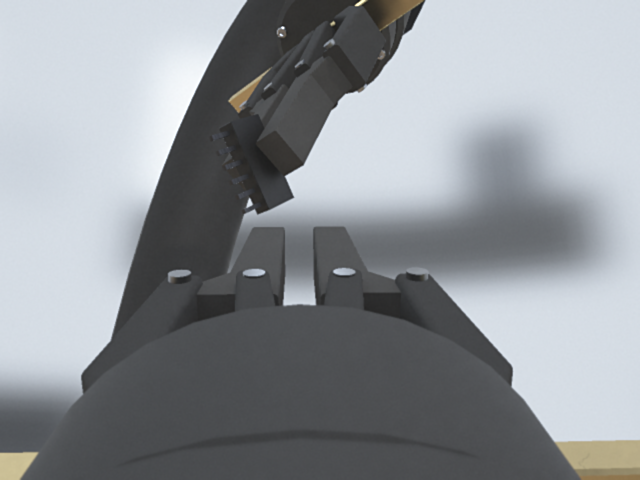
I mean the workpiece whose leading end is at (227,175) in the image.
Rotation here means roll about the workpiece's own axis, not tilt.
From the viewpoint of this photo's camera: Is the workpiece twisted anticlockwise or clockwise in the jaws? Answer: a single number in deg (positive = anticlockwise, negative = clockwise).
-6.0
